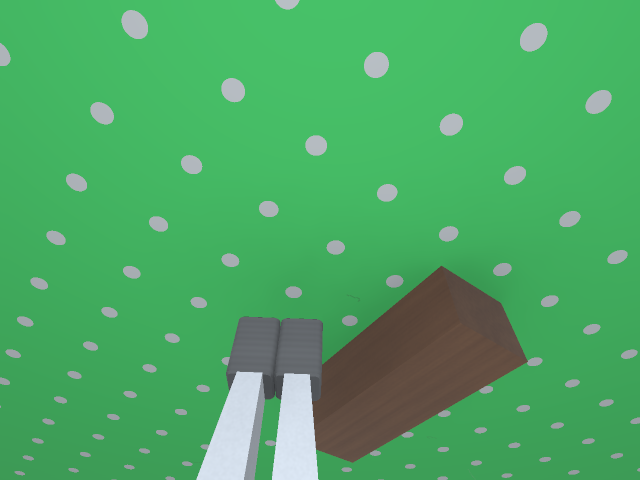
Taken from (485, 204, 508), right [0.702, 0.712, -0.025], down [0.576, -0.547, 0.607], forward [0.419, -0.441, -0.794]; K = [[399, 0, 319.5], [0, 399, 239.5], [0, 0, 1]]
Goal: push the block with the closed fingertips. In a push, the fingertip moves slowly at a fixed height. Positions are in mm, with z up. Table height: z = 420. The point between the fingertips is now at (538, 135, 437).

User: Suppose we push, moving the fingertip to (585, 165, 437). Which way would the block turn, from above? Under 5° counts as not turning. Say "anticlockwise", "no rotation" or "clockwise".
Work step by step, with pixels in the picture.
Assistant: The push goes from (281, 330) to (470, 364).
In the picture, it goes mostly right.
The center of mass is at (391, 375). Projected to the push's height, it's at (394, 391).
The push's line passes above the center of mass.
Pushing right, above the center of mass, turns it clockwise.
Answer: clockwise

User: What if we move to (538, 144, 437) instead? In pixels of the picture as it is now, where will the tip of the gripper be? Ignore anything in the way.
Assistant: (303, 316)

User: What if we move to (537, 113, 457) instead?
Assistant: (212, 429)
